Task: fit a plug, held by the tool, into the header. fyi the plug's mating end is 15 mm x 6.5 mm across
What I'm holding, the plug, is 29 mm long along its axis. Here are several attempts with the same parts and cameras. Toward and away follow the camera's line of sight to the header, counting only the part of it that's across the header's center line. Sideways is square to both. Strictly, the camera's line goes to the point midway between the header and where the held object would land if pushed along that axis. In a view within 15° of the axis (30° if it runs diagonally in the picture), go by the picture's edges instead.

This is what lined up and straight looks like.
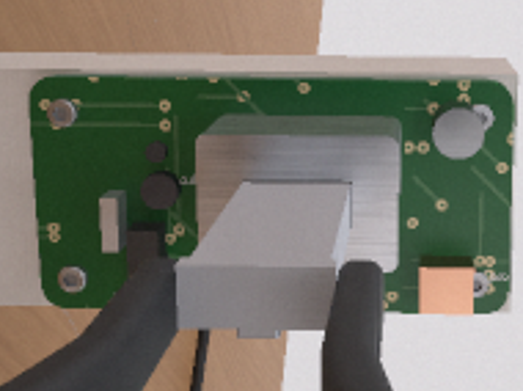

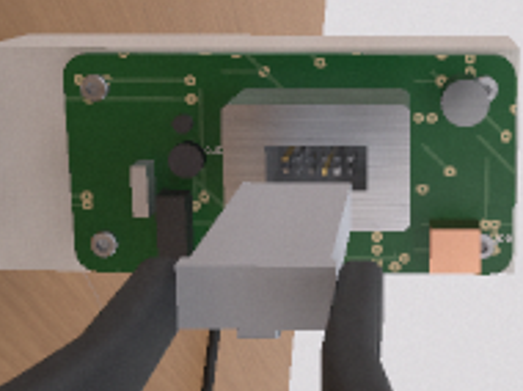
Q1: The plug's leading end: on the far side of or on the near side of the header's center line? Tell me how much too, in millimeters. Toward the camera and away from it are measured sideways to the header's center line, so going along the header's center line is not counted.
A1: far side, 2.9 mm
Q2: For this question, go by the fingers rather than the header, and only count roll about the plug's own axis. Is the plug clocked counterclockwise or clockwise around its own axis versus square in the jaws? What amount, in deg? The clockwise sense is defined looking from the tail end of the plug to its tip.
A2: 0.0 degrees
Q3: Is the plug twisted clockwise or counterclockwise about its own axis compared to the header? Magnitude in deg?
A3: clockwise, 0.4 degrees
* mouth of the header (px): (316, 168)
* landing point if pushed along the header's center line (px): (306, 184)

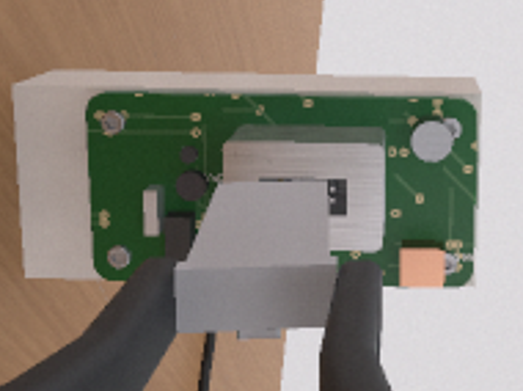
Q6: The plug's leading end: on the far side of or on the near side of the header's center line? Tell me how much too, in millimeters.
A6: near side, 7.8 mm
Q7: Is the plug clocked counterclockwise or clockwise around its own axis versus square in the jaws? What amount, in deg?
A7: 0.0 degrees
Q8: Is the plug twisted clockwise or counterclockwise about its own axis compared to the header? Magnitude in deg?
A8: counterclockwise, 0.4 degrees
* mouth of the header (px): (303, 196)
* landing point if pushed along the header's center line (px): (302, 149)

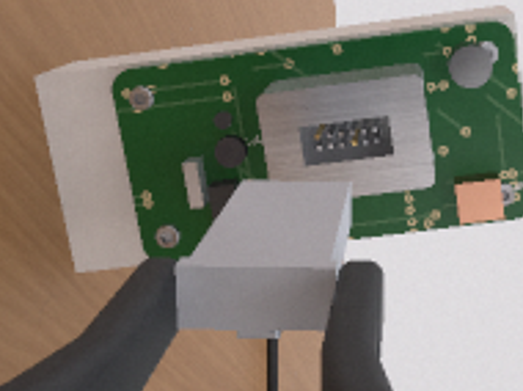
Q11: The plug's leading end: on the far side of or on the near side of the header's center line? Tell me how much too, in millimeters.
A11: far side, 4.1 mm
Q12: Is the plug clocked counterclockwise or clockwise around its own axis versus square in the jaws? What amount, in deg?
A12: 0.0 degrees
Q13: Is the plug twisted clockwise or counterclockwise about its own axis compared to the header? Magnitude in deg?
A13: clockwise, 8.1 degrees
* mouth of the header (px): (346, 141)
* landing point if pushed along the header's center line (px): (317, 155)

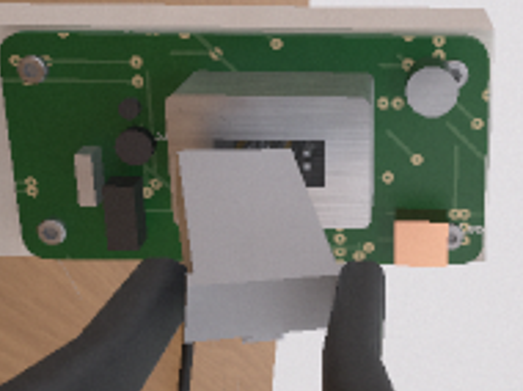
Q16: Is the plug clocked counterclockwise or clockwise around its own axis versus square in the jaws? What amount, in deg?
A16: clockwise, 8.6 degrees
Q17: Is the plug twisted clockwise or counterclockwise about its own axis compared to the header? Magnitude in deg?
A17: clockwise, 7.2 degrees
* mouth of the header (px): (269, 163)
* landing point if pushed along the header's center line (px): (239, 160)

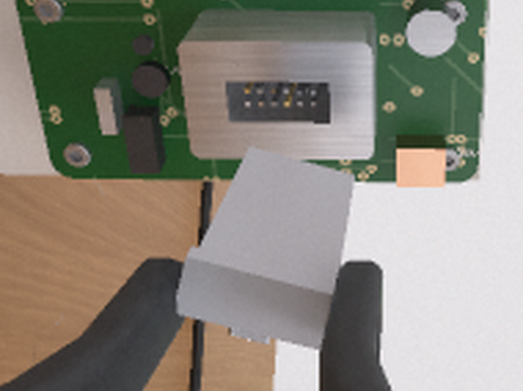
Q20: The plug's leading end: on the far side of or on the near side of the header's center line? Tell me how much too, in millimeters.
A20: far side, 4.2 mm
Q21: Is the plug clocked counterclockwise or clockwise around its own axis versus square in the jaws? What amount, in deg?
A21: clockwise, 16.3 degrees
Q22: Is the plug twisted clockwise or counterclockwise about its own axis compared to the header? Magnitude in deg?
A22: clockwise, 16.3 degrees
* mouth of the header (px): (278, 102)
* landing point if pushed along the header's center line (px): (308, 135)
